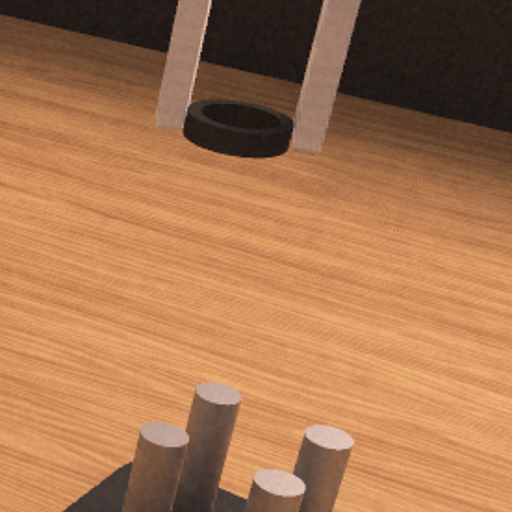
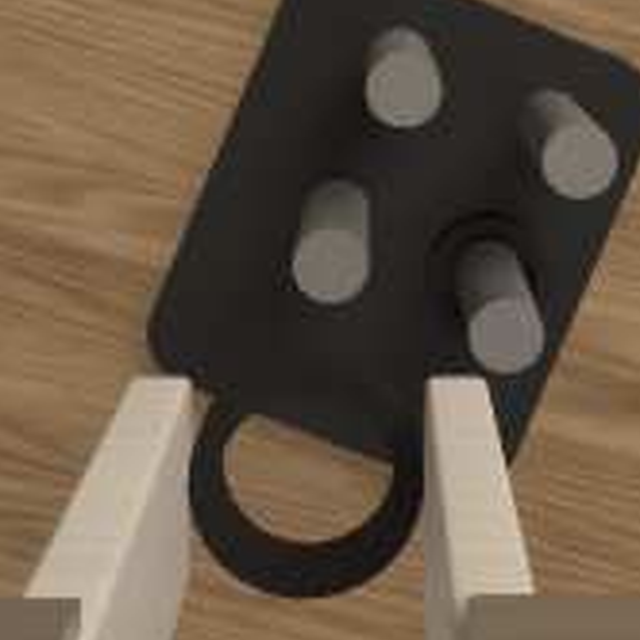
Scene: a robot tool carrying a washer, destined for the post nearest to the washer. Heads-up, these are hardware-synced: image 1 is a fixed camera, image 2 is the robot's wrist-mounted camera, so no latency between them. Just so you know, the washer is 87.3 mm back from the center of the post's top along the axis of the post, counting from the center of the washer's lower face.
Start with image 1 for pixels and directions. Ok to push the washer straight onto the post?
Yes. It's lined up and straight, so guide it straight on.
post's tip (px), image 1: [164, 434]
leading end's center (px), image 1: [234, 140]
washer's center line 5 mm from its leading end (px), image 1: [239, 121]
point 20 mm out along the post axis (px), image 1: [179, 373]
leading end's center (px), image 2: [309, 458]
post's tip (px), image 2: [330, 265]
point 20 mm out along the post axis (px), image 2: [327, 299]
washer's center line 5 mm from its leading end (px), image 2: [307, 477]
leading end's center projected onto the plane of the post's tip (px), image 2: [331, 255]
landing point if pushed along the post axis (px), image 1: [165, 431]
